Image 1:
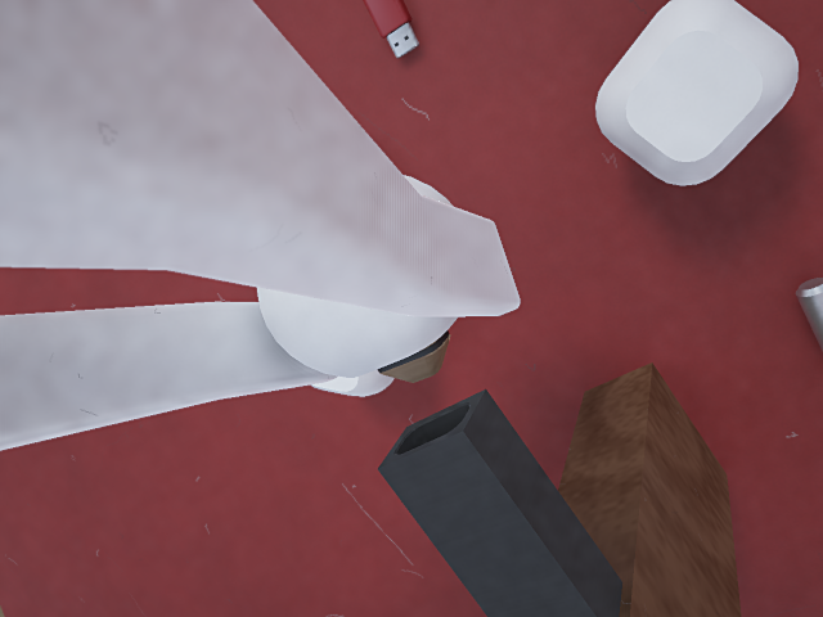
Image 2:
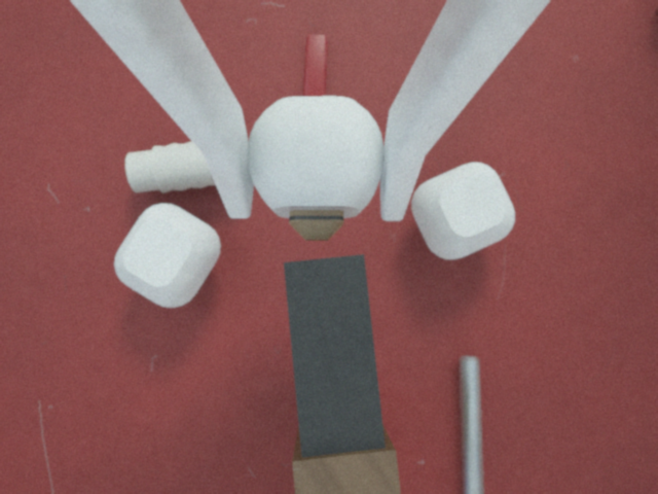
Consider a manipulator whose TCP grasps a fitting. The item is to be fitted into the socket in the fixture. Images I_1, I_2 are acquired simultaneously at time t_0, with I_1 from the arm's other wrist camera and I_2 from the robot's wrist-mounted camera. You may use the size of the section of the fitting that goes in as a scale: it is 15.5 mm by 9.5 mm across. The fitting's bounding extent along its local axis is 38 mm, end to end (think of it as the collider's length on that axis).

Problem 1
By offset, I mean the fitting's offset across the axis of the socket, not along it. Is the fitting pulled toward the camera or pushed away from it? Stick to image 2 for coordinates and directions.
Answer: pushed
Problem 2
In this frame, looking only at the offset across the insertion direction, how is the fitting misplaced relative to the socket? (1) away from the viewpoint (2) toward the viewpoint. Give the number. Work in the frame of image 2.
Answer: 1
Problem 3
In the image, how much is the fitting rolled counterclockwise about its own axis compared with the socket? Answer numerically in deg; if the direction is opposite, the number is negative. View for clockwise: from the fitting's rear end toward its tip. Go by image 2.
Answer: -2
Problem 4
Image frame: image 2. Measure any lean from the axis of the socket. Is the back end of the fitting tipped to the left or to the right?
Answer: right
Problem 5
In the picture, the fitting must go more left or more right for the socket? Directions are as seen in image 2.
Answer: More right
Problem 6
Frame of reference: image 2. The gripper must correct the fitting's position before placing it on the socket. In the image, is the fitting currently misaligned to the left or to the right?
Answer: To the left
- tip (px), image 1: (426, 374)
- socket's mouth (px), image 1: (432, 428)
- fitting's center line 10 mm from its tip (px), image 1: (401, 331)
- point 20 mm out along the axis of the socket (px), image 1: (368, 341)
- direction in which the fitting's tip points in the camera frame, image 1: [0.50, 0.85, 0.16]
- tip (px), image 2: (316, 240)
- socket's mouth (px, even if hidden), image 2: (323, 260)
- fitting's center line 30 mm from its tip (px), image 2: (316, 137)
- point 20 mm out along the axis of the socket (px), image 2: (316, 185)
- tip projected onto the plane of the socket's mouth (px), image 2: (319, 263)
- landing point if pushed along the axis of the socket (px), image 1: (445, 401)
